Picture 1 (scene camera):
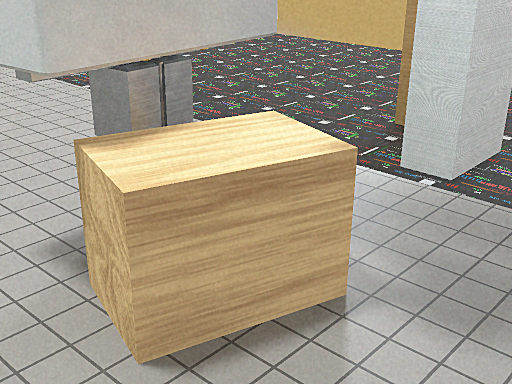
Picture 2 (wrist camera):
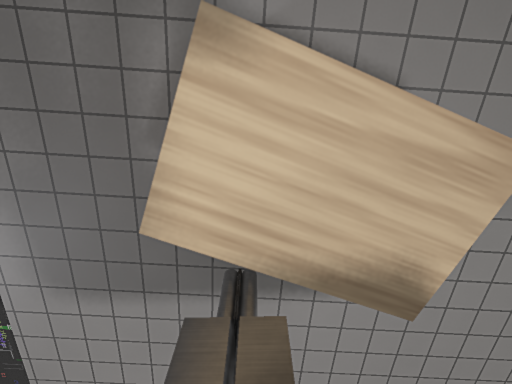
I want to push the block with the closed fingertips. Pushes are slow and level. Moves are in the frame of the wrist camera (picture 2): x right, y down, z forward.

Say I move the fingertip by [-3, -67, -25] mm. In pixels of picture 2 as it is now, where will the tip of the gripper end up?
[230, 142]

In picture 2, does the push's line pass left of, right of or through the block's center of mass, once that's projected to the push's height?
Left of it

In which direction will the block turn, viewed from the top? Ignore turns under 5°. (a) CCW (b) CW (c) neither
b

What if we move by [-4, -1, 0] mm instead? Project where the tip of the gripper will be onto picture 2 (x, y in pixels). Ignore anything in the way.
[233, 285]

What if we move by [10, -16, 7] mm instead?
[261, 253]

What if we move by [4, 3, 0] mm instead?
[249, 294]

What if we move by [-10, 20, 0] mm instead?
[219, 329]
